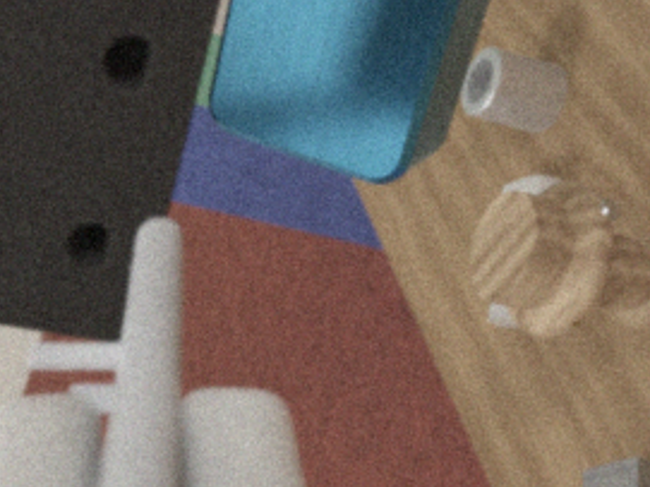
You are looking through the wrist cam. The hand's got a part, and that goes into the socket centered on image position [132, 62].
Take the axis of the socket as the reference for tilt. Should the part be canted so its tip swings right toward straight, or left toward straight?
Left
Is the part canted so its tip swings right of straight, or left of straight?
Right
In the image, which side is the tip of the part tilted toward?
Right
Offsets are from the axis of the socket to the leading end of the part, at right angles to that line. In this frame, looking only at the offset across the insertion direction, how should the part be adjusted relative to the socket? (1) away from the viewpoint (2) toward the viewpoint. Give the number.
2
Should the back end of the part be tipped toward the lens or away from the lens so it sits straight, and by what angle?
Away from the lens, 13°
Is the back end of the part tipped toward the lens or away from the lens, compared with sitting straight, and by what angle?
Toward the lens, 13°
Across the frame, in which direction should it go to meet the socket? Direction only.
left
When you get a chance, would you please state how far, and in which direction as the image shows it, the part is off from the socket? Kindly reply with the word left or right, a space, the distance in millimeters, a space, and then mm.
right 1.7 mm
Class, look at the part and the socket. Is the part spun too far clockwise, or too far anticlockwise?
anticlockwise
